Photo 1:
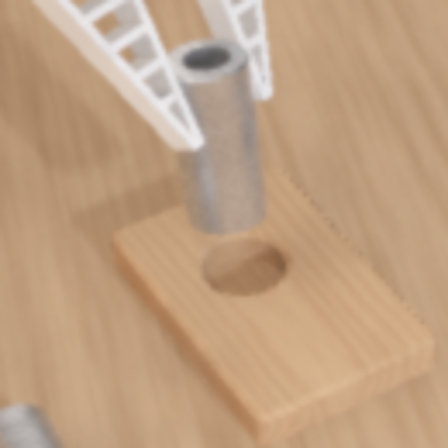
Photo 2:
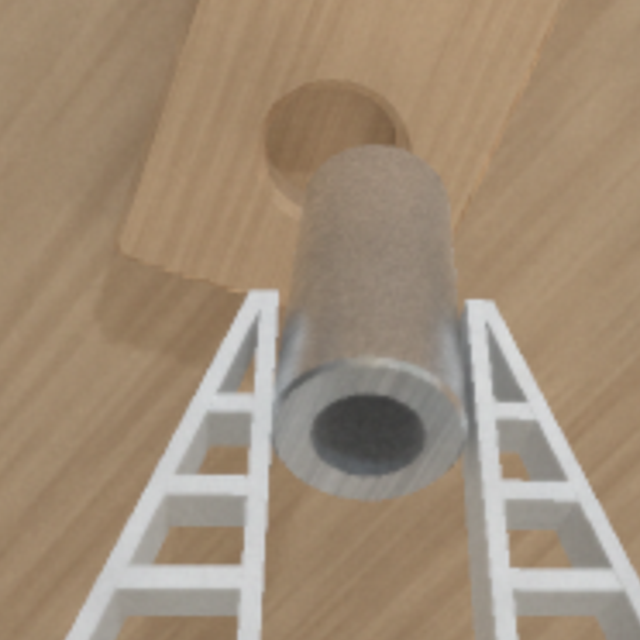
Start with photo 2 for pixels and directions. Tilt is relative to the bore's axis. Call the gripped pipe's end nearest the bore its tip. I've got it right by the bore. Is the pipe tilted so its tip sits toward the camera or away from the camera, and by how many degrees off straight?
Tip toward the camera, 8.8°

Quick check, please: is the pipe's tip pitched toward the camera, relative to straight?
Yes

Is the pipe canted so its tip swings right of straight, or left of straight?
Right

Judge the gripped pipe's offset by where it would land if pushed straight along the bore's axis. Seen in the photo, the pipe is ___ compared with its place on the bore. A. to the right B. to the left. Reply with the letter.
A

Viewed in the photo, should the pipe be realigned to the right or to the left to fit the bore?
Left

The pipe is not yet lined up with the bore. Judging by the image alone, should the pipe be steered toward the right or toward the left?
Toward the left
